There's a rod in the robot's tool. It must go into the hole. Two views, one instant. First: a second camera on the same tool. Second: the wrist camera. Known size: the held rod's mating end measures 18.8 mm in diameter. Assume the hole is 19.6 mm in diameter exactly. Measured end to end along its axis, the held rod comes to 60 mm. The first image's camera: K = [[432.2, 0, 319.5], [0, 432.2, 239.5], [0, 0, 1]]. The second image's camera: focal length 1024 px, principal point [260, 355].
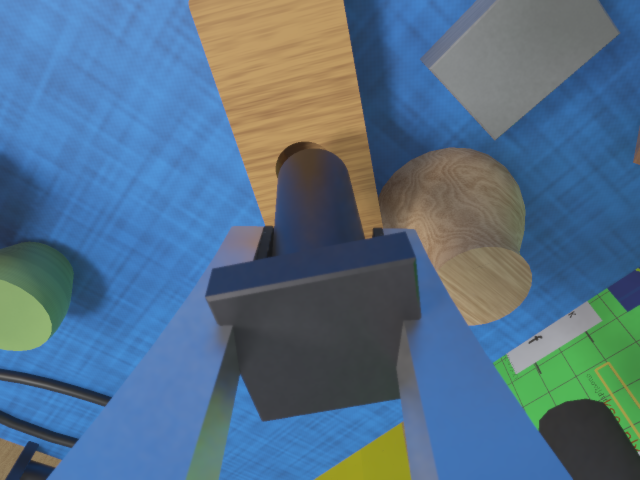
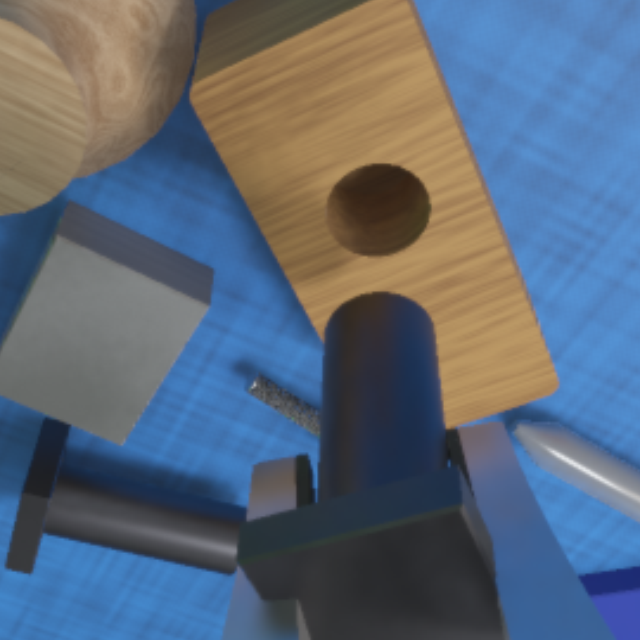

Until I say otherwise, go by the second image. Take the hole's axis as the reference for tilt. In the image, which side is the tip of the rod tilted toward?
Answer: Right

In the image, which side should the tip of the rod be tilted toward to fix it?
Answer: Left

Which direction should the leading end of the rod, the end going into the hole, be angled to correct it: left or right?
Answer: left

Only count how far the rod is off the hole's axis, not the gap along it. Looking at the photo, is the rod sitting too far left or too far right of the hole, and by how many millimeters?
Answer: Too far left, 2 mm

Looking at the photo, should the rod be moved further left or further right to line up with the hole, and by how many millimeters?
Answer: Further right, 2 mm

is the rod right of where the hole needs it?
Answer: no

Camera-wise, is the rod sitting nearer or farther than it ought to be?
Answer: farther

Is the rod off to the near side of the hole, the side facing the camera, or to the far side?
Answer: far

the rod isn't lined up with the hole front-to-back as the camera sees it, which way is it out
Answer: back, away from the camera
